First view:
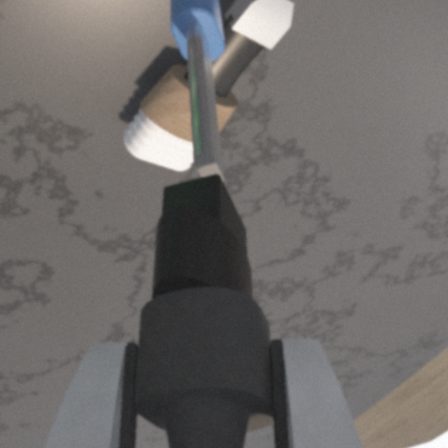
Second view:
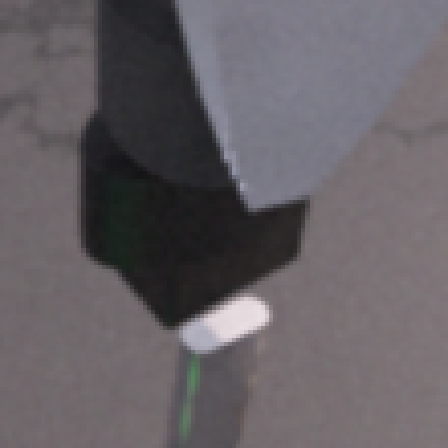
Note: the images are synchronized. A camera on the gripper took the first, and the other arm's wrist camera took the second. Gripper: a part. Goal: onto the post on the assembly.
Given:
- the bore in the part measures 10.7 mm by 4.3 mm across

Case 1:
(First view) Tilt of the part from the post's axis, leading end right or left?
Right
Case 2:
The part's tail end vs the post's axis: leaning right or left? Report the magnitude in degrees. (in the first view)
3° left
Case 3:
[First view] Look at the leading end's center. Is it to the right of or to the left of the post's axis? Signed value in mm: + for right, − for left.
-1.0
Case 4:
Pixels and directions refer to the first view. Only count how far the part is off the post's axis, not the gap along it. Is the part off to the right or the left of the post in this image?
The left
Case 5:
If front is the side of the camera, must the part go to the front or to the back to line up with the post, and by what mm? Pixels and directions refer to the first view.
To the back, 4.2 mm.
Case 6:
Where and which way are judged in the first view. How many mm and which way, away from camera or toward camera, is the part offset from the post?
4.2 mm toward the camera.
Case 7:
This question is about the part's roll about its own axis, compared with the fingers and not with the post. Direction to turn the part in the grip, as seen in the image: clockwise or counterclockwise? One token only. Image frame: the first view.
clockwise
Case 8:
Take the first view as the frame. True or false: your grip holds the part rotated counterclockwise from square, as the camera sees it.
True
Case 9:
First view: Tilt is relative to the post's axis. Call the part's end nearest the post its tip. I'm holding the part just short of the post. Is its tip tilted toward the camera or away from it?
Away from the camera.
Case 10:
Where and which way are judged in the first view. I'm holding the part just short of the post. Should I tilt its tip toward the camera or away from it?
Toward the camera.
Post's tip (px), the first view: (208, 170)
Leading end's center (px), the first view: (206, 208)
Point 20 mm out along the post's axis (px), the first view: (215, 255)
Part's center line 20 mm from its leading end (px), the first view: (206, 305)
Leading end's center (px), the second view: (205, 260)
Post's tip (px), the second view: (225, 324)
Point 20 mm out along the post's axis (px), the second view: (250, 194)
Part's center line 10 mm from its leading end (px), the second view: (212, 195)
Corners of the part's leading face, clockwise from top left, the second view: (106, 263), (240, 191), (302, 257), (167, 334)
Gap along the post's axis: 12.6 mm
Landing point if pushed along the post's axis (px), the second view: (192, 339)
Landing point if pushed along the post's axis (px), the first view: (202, 156)
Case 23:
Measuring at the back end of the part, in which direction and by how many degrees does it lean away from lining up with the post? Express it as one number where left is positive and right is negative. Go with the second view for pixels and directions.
+2°
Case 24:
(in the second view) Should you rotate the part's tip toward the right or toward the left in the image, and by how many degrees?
Toward the left, 2°
